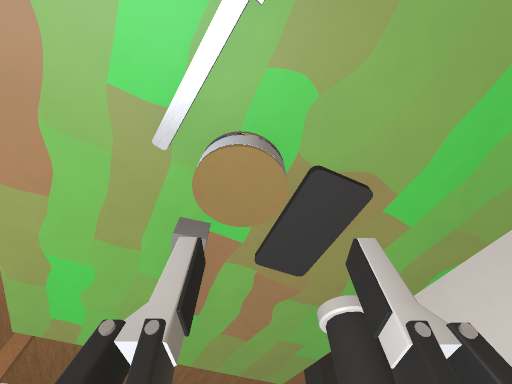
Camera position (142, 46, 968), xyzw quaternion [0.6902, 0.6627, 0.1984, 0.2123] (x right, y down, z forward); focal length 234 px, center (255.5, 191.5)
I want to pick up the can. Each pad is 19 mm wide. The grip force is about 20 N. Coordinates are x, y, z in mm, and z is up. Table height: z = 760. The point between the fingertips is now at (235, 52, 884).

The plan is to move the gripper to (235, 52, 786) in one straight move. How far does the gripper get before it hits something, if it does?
About 89 mm

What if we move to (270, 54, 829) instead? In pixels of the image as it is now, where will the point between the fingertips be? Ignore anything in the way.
(274, 228)

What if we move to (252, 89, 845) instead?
(327, 224)
